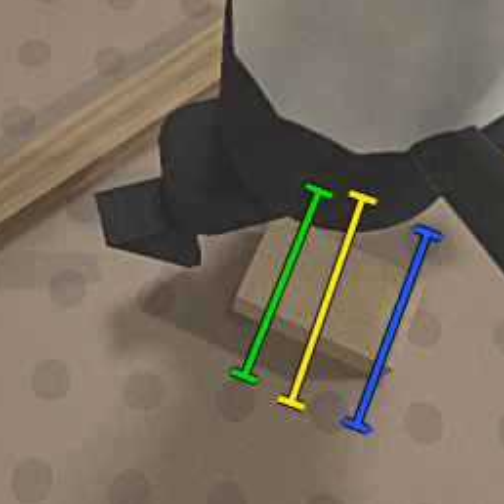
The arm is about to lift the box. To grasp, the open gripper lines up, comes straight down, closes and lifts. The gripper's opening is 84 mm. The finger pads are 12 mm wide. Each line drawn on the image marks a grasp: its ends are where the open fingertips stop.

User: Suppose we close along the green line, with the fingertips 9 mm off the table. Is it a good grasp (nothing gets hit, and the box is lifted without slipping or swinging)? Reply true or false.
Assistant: true
